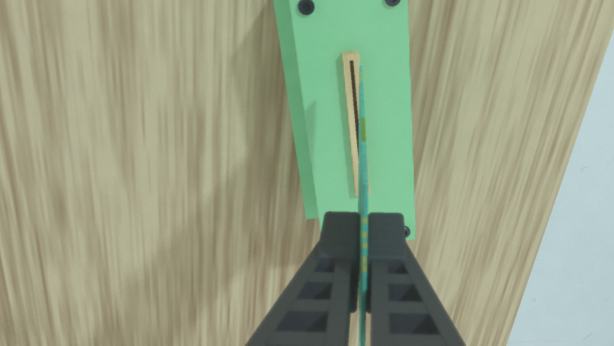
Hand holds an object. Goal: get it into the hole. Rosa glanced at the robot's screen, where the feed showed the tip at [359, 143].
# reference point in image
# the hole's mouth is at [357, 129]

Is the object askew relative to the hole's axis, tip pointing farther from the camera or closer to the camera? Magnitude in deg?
farther, 7°
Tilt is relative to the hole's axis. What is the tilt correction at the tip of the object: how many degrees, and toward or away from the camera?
7° toward the camera
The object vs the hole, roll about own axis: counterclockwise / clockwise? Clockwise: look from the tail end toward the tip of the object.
clockwise
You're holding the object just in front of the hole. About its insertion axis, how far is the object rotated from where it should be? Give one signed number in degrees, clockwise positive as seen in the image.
+5°
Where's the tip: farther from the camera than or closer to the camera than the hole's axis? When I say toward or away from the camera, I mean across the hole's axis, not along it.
closer
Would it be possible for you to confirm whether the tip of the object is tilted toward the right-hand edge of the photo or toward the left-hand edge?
It is tilted toward the right-hand edge.
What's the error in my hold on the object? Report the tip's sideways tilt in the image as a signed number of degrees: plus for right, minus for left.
6°
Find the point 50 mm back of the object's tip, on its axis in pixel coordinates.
[361, 217]
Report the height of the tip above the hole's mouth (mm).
21 mm
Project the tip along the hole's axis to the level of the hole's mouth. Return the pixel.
[352, 118]
